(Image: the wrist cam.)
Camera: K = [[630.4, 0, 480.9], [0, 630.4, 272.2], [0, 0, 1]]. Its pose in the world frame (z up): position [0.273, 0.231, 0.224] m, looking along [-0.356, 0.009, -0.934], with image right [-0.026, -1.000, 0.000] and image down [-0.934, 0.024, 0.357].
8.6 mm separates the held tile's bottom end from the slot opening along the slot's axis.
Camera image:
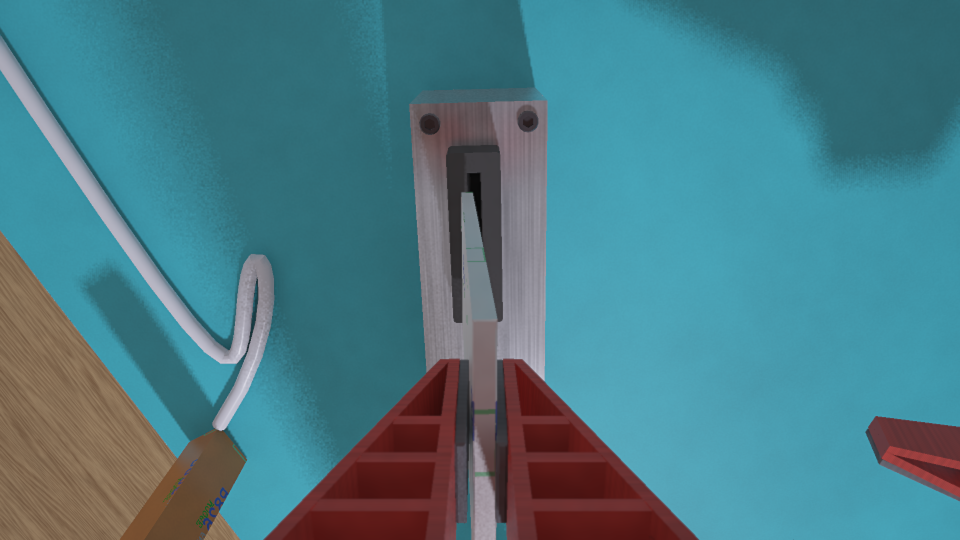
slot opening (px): [475, 241]
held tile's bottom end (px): [467, 262]
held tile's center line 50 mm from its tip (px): [473, 329]
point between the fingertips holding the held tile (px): [481, 393]
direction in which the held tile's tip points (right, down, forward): [-0.04, -0.28, 0.96]
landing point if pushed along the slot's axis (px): [468, 252]
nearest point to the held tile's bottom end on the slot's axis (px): [475, 251]
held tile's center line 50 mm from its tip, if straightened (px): [462, 349]
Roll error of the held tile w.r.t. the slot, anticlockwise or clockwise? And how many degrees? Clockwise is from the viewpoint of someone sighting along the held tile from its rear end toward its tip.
clockwise, 1°
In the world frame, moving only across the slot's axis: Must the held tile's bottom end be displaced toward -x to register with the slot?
no
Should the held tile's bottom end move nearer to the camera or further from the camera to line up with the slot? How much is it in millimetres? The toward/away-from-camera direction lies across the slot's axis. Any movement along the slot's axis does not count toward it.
nearer, 3.2 mm
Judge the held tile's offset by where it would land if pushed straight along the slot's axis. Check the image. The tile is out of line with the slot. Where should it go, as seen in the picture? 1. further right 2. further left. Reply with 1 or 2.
1
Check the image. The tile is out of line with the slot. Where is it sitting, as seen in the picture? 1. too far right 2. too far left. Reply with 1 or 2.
2
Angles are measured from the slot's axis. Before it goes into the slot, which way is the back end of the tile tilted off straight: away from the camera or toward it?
The back end is tilted 5° toward the camera.
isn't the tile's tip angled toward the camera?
no
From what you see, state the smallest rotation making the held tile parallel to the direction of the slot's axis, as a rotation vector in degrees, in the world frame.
[-3, -5, 0]
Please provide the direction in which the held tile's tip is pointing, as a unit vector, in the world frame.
[-0.08, 0.05, -1.00]
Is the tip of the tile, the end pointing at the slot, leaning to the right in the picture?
No
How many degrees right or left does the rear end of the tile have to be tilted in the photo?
2° left.
